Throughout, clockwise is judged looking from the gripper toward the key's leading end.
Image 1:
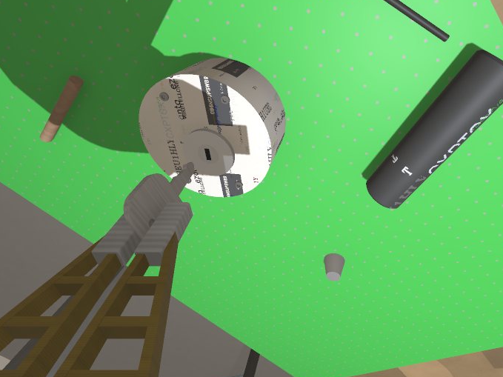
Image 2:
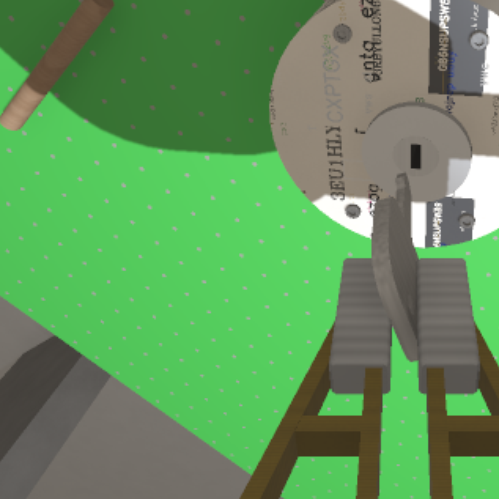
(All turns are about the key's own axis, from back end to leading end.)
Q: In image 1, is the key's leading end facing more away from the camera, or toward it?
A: away
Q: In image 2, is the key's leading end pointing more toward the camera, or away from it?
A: away
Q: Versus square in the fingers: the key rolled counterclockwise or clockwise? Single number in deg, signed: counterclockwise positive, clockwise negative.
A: +16.9
